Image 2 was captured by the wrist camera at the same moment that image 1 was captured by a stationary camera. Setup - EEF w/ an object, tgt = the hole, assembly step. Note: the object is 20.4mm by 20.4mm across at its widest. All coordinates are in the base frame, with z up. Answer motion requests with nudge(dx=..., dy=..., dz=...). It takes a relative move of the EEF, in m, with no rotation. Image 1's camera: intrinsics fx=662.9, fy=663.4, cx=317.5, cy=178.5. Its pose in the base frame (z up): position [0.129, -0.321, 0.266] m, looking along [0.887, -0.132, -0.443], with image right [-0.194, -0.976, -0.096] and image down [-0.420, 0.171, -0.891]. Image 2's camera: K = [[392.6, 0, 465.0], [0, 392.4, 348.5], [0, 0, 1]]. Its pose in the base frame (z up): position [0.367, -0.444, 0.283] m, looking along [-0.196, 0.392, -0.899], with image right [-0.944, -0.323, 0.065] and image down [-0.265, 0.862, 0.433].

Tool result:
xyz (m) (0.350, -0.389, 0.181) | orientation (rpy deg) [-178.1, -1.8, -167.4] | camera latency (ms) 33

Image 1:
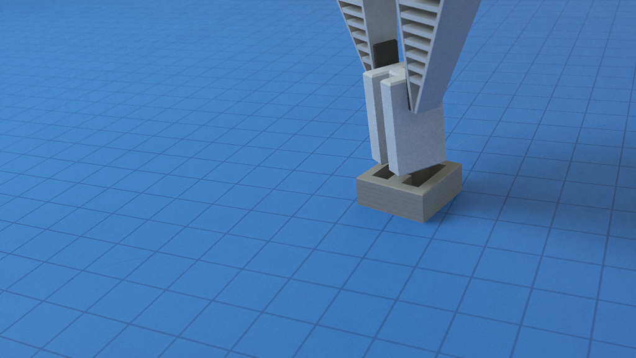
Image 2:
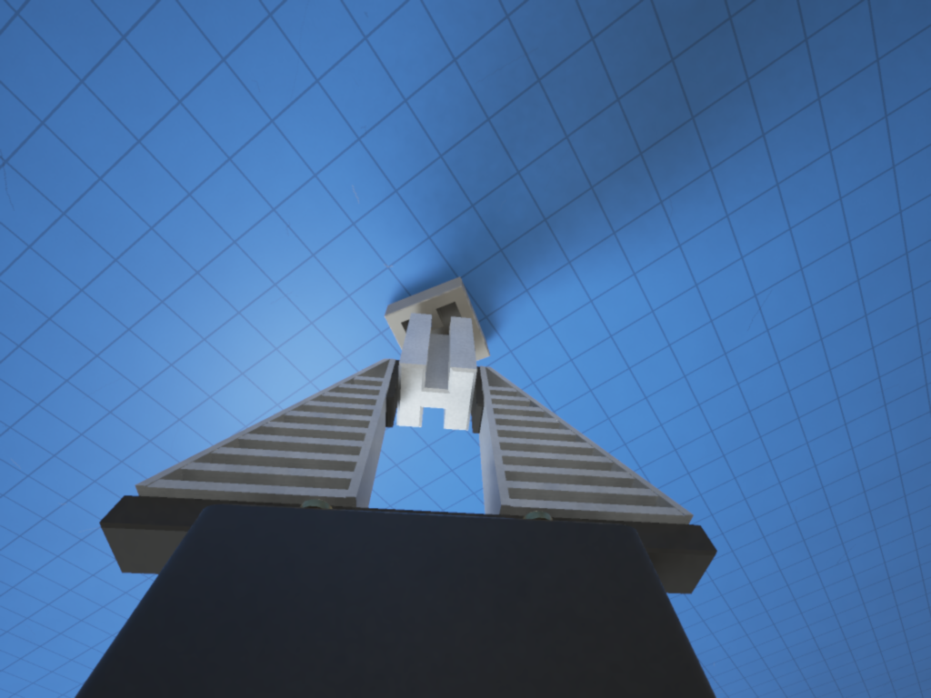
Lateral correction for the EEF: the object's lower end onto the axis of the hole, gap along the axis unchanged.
nudge(dx=0.000, dy=0.000, dz=0.000)
